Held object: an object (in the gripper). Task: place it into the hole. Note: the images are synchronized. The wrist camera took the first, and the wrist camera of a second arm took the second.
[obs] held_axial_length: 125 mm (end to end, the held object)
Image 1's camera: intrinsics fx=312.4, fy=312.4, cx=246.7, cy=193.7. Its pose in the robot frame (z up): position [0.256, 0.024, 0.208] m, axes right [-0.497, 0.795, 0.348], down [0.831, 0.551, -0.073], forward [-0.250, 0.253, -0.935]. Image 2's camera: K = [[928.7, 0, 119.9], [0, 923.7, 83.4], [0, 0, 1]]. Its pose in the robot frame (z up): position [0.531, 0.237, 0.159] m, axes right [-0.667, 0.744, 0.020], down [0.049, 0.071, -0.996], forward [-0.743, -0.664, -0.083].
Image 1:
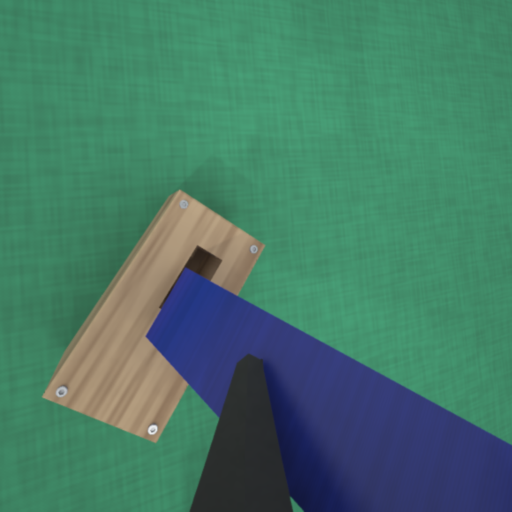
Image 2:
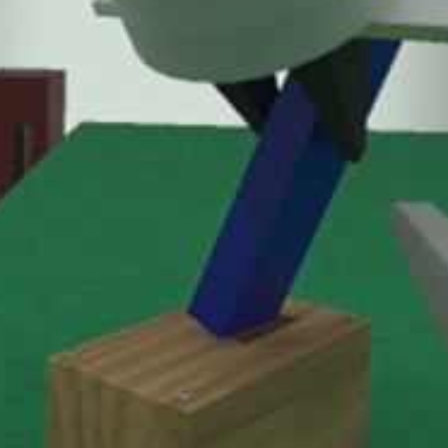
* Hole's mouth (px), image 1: [191, 283]
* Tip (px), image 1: [178, 306]
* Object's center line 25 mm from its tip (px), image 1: [207, 328]
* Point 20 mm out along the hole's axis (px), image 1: [200, 291]
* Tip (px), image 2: [232, 316]
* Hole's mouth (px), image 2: [255, 325]
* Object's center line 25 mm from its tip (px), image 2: [260, 252]
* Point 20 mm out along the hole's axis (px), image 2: [256, 268]
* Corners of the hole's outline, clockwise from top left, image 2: [206, 332], [263, 308], [301, 319], [245, 344]
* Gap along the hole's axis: 5.7 mm
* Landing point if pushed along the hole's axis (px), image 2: [231, 332]
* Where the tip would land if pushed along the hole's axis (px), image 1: [176, 303]
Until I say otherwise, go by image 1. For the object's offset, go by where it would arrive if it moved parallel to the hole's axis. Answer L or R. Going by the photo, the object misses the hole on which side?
L
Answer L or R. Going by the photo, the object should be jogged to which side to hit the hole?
R
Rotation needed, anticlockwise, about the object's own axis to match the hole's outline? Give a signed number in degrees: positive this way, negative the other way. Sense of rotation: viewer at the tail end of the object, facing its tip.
0
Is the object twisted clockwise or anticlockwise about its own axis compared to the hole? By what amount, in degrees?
0°
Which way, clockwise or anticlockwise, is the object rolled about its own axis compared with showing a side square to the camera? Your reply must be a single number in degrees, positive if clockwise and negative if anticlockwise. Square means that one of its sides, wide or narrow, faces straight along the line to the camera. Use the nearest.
-9
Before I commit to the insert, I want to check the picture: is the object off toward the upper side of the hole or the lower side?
It's off toward the lower side in the picture.
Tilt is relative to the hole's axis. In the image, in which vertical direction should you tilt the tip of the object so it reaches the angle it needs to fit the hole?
Down
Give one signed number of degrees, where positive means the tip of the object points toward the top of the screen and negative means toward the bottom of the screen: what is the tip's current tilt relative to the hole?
9
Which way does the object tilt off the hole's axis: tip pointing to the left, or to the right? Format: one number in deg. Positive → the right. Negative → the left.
-20
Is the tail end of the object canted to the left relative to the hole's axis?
No
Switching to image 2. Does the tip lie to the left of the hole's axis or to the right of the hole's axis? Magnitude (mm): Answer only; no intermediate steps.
Left, 7.7 mm
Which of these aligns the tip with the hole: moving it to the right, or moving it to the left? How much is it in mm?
Right, 7.7 mm
